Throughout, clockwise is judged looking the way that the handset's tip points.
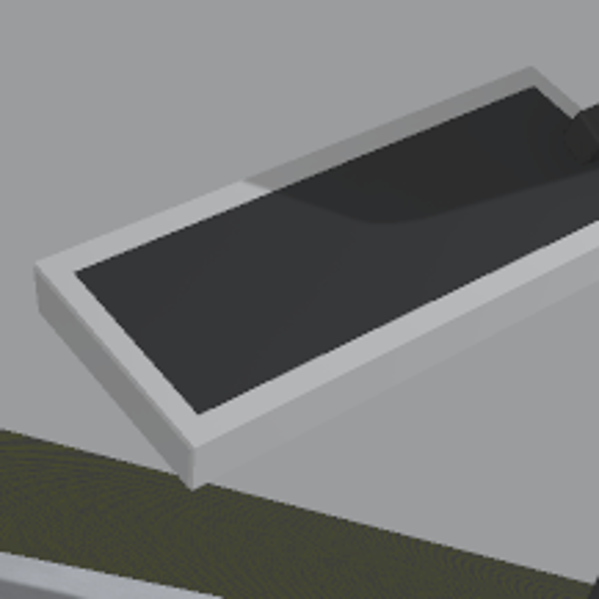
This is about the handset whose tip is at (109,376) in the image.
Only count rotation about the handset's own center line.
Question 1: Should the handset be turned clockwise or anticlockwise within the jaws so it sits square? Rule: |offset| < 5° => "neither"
anticlockwise
